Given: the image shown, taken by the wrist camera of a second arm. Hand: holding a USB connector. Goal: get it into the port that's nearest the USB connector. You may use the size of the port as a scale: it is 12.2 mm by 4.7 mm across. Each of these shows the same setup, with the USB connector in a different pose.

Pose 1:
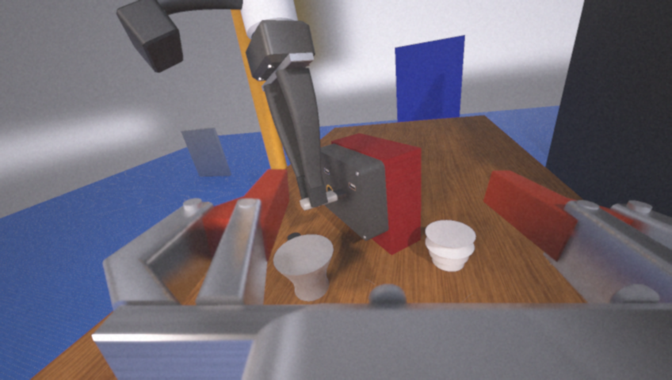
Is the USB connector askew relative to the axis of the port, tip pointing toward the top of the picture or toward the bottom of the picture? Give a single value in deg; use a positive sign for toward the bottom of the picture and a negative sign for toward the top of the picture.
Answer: 3
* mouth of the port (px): [352, 186]
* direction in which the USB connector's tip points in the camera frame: [0.89, -0.26, 0.38]

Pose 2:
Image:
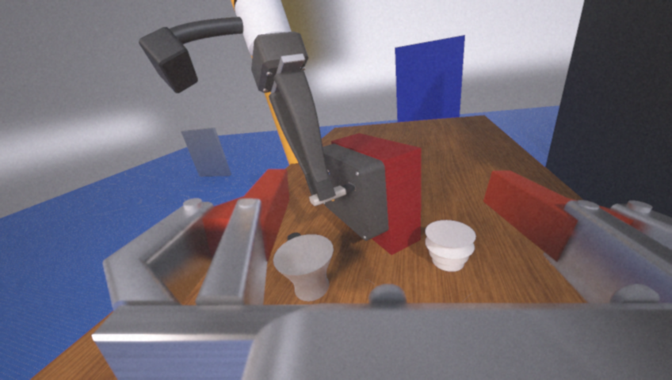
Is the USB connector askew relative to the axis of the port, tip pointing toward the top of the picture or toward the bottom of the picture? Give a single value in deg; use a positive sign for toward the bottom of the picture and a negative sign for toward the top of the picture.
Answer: 0
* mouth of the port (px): [352, 186]
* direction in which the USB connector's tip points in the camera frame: [0.87, -0.32, 0.37]

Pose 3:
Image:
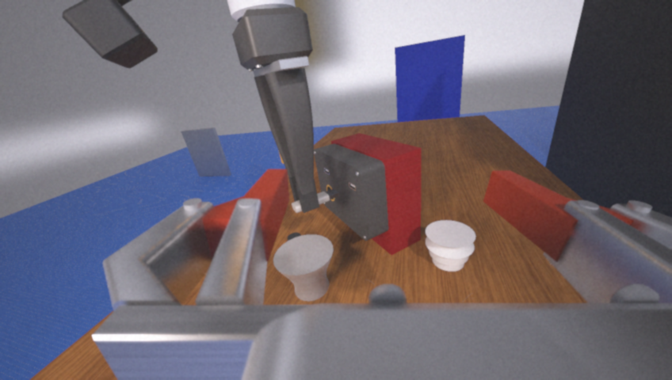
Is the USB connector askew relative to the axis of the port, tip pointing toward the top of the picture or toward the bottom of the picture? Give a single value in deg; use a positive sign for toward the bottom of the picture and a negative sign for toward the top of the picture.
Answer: 0
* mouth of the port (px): [352, 186]
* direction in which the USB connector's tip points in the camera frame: [0.87, -0.32, 0.37]

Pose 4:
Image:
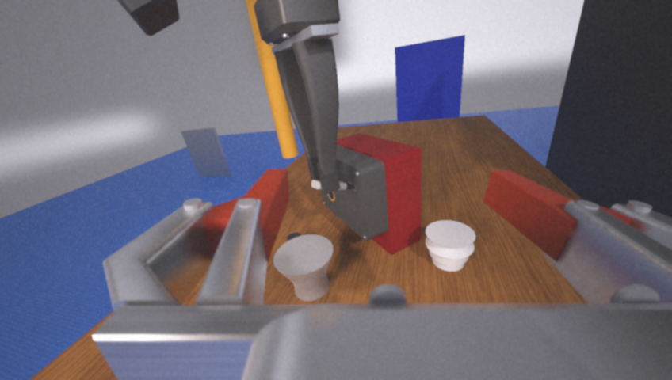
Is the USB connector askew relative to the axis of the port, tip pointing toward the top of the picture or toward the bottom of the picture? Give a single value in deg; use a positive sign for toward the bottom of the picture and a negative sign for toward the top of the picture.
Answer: 15
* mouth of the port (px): [352, 186]
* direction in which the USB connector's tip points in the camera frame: [0.72, 0.02, 0.69]

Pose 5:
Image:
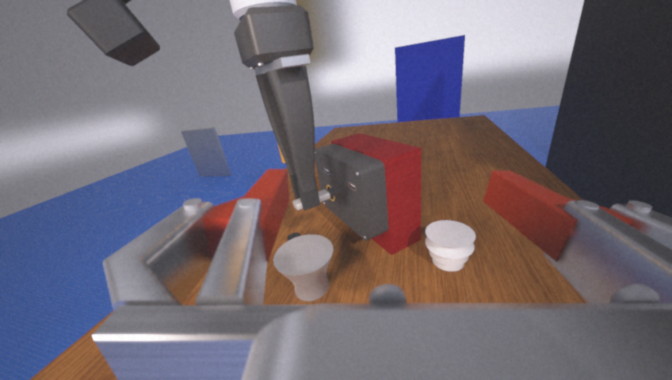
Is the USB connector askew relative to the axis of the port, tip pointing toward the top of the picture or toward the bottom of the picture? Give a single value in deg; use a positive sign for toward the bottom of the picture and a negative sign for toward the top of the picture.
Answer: 0
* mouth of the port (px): [352, 186]
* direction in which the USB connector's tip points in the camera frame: [0.87, -0.32, 0.37]

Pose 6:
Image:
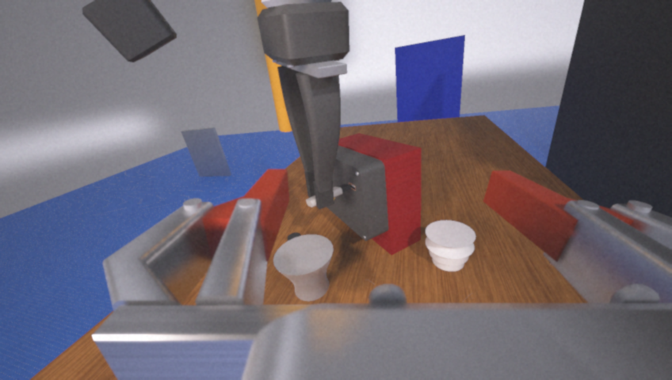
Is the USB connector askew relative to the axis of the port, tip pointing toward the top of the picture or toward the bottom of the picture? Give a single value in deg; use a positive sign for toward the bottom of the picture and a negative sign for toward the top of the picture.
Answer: -4
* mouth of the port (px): [352, 186]
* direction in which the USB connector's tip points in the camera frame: [0.82, -0.36, 0.44]

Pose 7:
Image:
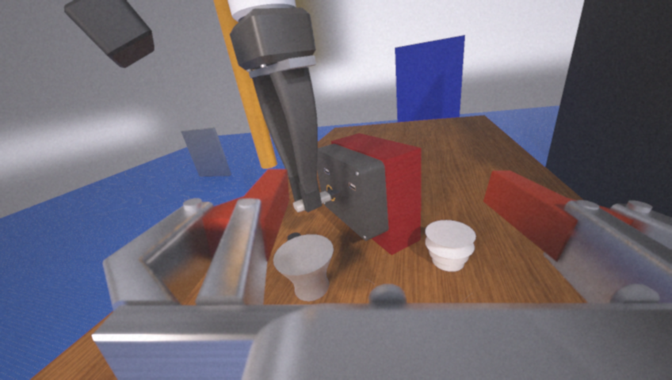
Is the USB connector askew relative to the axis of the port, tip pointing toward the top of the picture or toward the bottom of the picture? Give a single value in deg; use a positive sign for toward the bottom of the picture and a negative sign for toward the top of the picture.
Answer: 0
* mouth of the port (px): [352, 186]
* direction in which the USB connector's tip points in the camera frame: [0.87, -0.32, 0.37]

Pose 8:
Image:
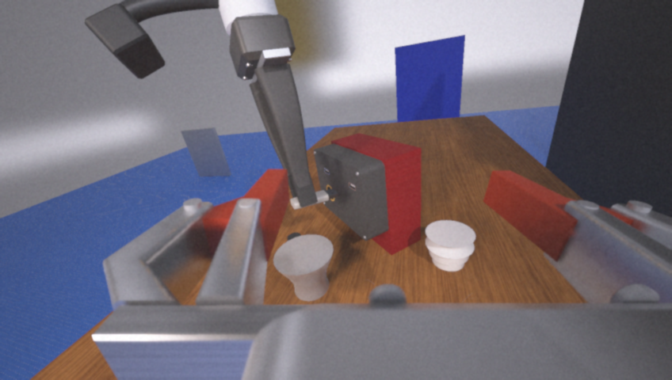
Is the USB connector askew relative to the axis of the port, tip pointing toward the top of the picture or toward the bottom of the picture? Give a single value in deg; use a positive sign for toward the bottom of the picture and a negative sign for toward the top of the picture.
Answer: 5
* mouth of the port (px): [352, 186]
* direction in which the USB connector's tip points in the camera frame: [0.89, -0.23, 0.40]
